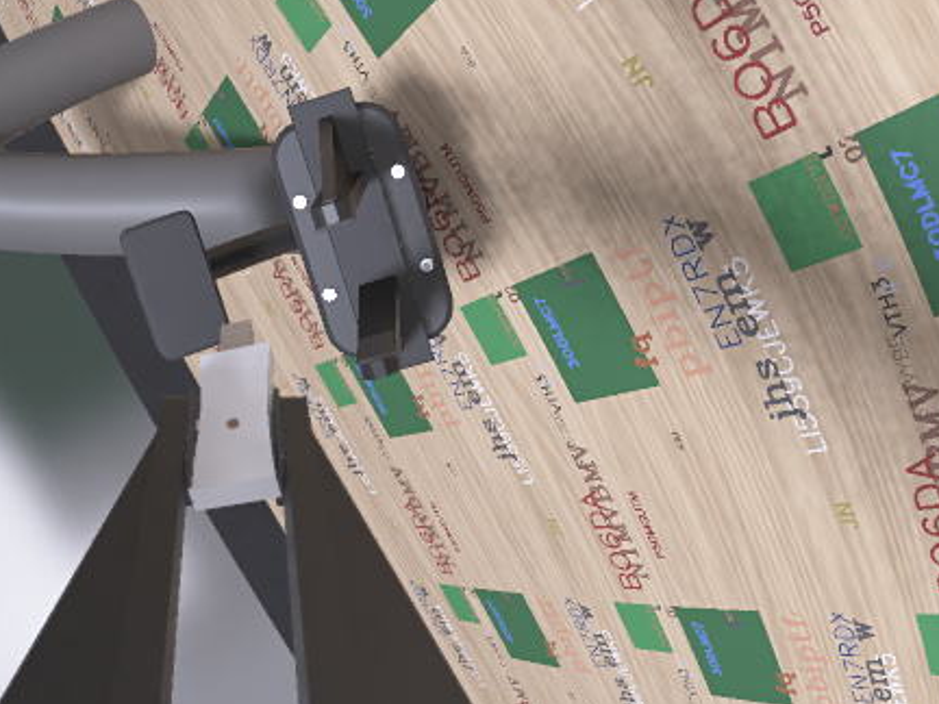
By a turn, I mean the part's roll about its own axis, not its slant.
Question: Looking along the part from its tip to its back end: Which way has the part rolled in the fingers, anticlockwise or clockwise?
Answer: clockwise
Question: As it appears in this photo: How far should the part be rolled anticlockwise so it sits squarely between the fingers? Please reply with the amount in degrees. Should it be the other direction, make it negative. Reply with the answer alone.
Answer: -13.8
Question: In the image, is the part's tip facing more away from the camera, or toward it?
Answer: away
